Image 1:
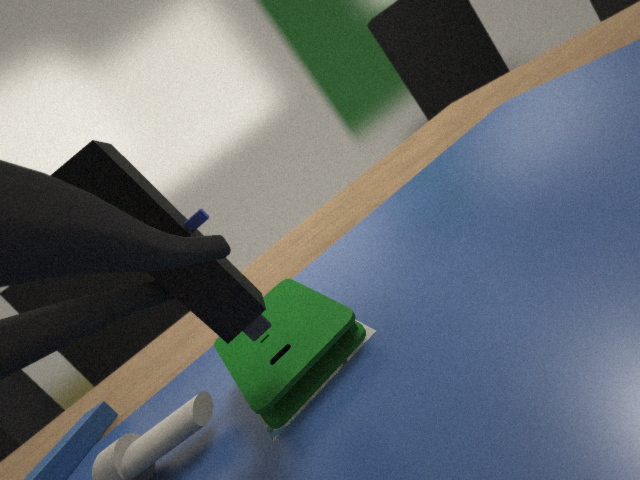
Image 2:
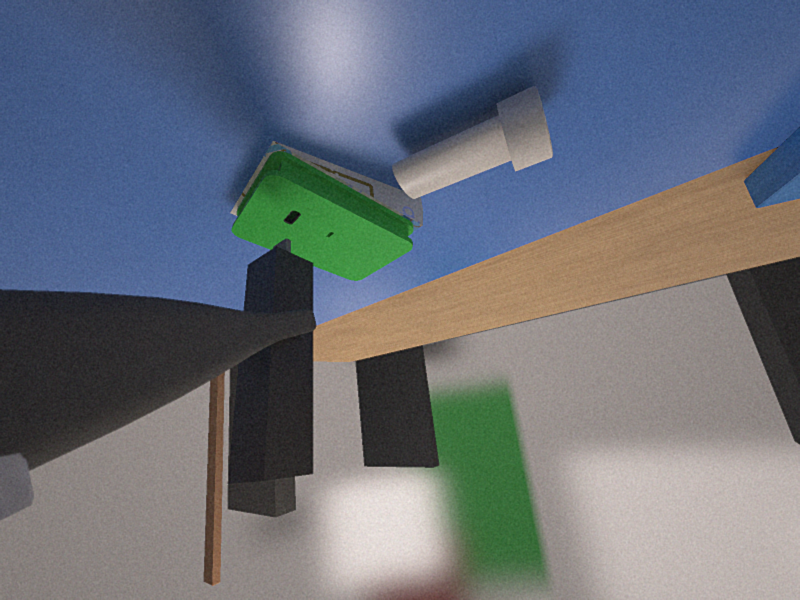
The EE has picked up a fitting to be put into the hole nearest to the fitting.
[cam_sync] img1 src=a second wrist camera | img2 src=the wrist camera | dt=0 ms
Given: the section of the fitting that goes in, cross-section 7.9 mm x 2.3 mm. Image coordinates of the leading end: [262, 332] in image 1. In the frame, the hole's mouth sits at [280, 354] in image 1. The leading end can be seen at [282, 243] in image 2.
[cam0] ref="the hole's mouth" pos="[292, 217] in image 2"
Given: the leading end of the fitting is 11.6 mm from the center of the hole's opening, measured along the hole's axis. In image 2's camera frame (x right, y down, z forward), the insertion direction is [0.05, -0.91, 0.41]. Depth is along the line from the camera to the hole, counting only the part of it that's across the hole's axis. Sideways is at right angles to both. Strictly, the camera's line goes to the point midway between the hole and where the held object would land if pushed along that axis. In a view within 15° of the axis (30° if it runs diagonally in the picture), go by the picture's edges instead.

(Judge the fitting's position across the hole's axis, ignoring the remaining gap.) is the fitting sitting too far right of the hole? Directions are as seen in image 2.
no
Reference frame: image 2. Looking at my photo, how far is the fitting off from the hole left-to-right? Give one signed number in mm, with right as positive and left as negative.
-1 mm
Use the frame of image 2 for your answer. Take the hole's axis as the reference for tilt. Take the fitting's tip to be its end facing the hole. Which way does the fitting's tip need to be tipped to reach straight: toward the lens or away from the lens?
Toward the lens, by 3°.
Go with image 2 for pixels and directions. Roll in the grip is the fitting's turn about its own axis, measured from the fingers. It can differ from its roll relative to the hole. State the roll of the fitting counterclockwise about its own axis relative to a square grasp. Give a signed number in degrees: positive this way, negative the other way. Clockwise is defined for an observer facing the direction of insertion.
18
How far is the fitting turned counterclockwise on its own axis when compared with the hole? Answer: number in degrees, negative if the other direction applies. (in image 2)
-14
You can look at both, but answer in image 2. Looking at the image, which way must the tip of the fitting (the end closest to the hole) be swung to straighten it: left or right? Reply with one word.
right
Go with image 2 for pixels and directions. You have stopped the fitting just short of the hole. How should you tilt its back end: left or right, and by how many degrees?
Left, 8°
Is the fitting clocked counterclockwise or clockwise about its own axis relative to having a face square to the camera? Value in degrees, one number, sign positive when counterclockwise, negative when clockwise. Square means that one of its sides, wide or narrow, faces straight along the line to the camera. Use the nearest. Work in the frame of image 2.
-35
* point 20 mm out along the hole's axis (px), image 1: [245, 313]
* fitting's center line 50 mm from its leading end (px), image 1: [143, 220]
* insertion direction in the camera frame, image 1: [0.51, 0.77, 0.38]
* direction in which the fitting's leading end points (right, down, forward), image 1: [0.63, 0.72, 0.31]
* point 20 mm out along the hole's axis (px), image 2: [281, 266]
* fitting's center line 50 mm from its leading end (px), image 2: [275, 393]
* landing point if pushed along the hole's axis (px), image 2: [288, 216]
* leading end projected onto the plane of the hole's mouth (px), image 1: [282, 355]
